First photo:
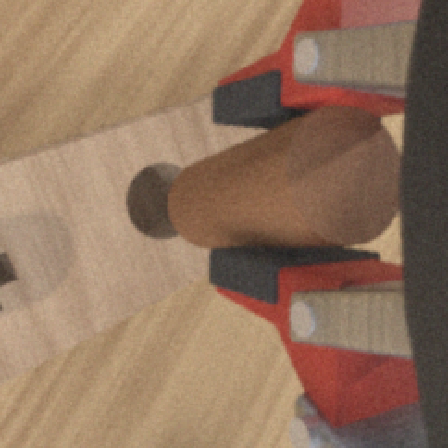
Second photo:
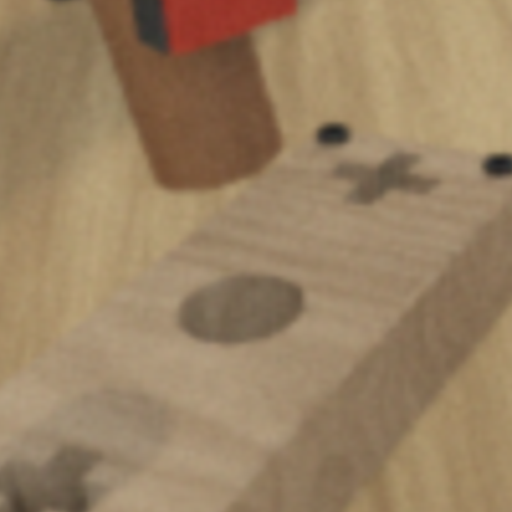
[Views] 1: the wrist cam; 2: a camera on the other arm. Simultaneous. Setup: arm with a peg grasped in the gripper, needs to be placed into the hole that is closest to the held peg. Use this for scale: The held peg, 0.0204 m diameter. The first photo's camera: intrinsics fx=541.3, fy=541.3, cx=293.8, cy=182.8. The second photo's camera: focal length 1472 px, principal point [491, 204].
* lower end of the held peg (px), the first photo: [212, 204]
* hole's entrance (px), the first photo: [164, 200]
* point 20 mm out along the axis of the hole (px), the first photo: [198, 203]
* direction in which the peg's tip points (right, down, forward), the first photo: [-0.50, 0.11, 0.86]
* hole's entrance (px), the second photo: [241, 308]
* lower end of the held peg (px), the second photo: [219, 158]
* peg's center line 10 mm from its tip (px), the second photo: [199, 100]
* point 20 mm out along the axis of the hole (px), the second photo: [225, 198]
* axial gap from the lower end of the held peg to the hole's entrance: 27 mm
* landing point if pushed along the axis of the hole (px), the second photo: [240, 307]
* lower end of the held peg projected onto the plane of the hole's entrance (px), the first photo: [164, 200]
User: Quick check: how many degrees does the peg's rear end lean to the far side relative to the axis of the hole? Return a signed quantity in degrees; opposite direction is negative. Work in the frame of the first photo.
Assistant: -7
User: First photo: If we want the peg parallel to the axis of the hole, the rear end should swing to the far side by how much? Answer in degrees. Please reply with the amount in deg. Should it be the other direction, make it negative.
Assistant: 7
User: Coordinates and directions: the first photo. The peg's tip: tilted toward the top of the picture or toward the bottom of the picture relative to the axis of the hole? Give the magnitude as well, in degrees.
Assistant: 6° down
